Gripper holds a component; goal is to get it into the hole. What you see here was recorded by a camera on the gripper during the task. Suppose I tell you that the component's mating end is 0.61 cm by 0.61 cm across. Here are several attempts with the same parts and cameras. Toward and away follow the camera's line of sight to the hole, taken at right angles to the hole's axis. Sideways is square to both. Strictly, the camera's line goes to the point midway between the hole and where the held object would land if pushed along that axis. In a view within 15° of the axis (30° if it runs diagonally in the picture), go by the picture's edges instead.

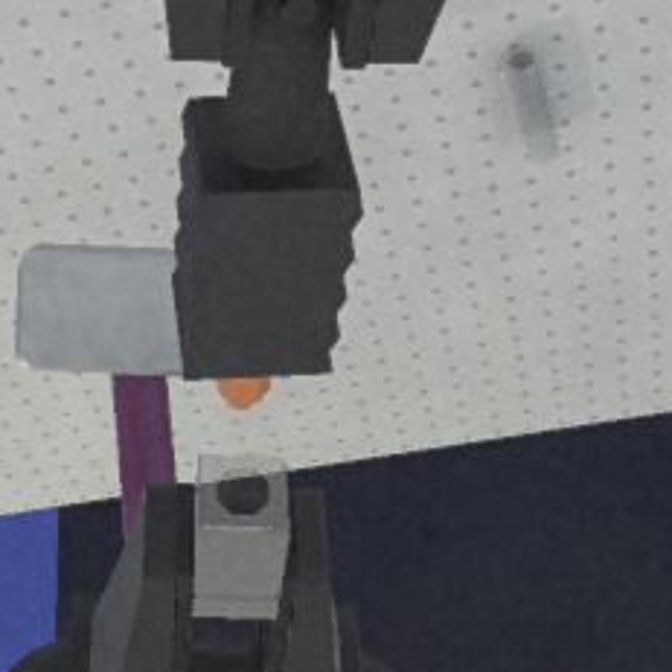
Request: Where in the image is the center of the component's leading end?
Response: (240, 401)
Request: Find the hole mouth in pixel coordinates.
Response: (243, 491)

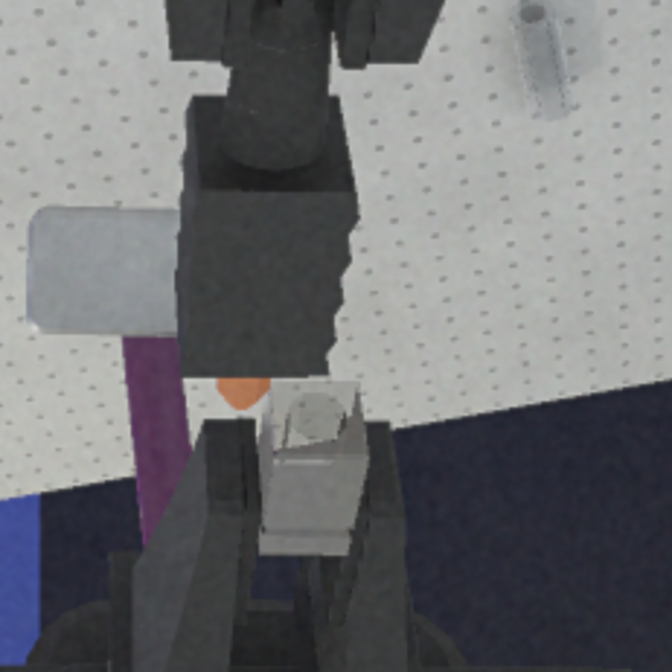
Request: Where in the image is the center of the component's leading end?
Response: (240, 401)
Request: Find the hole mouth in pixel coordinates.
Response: (317, 416)

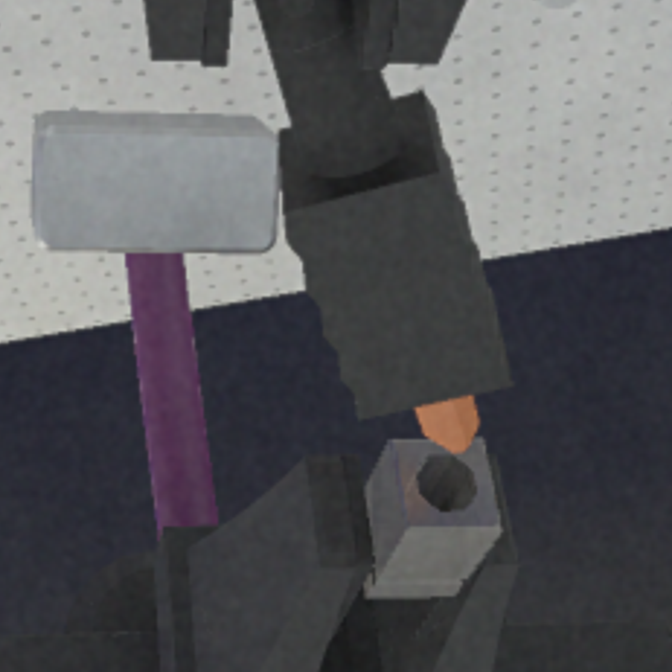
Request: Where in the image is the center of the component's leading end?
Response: (458, 444)
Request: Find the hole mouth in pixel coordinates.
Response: (446, 482)

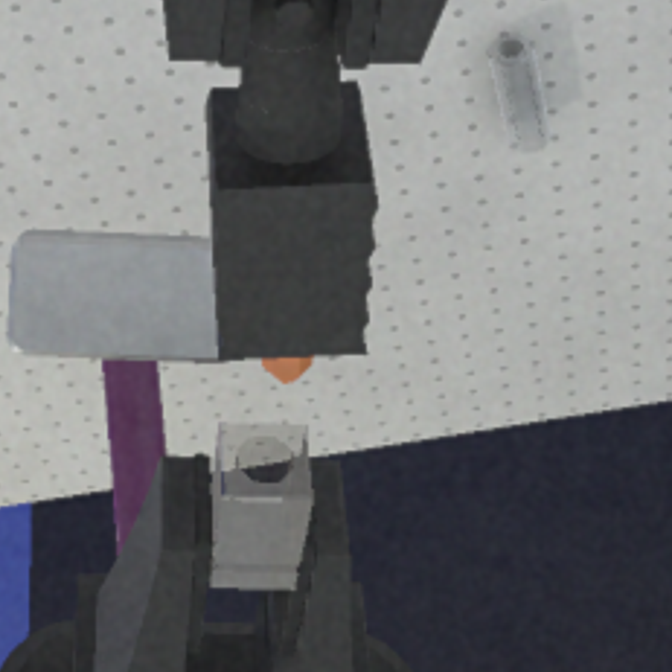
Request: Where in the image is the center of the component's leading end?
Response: (286, 374)
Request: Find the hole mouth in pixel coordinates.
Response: (265, 458)

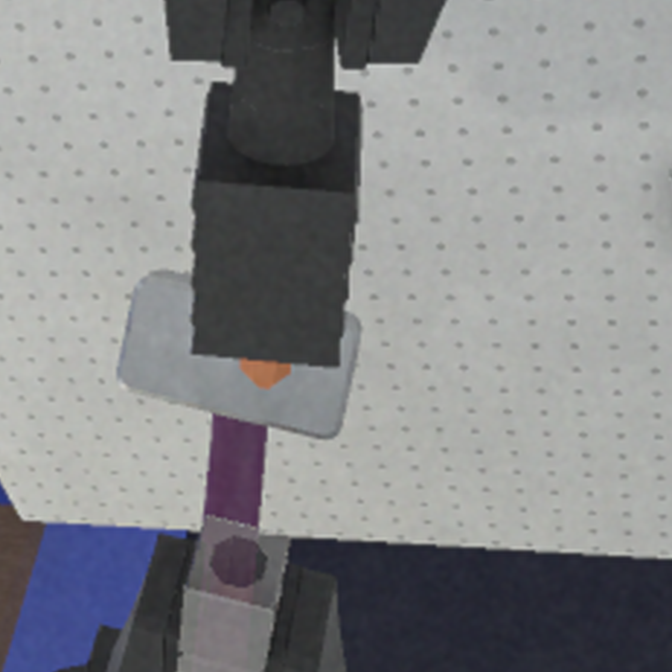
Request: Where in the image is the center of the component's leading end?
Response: (264, 380)
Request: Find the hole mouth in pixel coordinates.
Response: (238, 561)

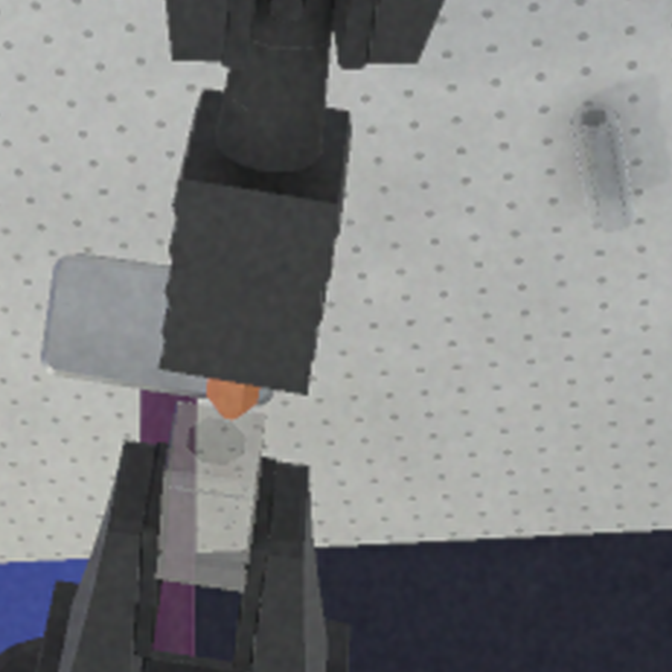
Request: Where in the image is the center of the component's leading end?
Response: (230, 411)
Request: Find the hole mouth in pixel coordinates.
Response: (216, 441)
